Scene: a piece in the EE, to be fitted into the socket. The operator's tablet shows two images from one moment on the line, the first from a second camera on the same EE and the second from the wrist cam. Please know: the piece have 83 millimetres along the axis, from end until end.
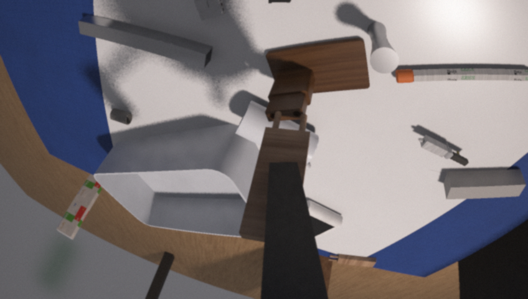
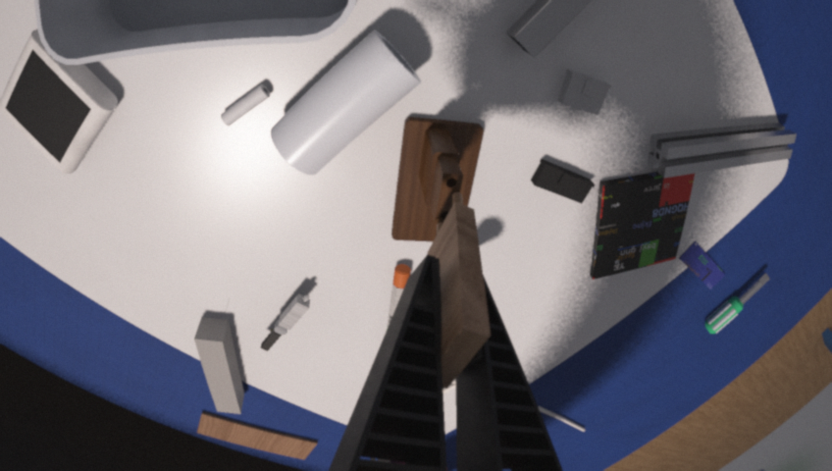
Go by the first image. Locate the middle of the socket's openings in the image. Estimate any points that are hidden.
(284, 115)

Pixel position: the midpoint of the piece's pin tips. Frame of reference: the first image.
(291, 113)

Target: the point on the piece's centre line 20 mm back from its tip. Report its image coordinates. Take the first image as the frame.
(286, 138)

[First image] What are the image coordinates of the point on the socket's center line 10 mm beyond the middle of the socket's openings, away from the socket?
(281, 125)

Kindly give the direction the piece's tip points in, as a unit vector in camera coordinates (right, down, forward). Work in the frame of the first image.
[0.20, -0.82, 0.54]

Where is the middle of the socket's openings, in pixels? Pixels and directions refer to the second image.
(448, 199)

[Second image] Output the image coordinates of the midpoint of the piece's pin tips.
(449, 210)

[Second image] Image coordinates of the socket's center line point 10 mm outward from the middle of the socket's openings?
(452, 212)

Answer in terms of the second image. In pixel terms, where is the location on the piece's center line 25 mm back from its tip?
(450, 243)

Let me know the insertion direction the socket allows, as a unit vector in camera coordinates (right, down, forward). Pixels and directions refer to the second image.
[-0.10, -0.59, 0.80]

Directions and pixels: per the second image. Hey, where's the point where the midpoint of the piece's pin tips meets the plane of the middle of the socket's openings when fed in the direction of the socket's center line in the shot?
(448, 210)

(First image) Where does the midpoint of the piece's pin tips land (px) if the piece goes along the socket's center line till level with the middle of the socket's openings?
(291, 113)

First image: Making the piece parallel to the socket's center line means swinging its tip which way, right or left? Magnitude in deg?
4° right

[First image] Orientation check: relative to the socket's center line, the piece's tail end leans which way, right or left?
Right

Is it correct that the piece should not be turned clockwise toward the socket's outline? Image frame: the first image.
Yes

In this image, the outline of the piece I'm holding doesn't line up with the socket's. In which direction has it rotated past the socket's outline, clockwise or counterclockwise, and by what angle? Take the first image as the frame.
Clockwise, 16°.

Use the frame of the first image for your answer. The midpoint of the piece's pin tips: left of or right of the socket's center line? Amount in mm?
4.1 mm right

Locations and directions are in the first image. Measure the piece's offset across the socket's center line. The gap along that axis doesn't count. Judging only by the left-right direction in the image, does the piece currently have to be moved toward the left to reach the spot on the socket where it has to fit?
Yes

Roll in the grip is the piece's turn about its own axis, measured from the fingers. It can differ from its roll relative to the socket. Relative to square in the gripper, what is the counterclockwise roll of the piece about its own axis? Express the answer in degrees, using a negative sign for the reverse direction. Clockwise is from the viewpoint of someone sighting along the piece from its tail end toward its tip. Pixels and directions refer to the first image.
3

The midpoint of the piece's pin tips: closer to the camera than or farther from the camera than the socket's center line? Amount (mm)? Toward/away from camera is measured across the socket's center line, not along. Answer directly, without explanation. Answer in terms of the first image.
3.3 mm closer

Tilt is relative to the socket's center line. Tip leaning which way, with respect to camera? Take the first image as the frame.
Toward the camera.

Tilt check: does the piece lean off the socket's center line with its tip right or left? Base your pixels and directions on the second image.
Right

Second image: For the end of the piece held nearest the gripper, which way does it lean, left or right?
left

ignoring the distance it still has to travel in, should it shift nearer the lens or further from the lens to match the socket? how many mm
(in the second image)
nearer the lens, 5.1 mm

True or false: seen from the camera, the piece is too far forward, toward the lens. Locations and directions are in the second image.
False
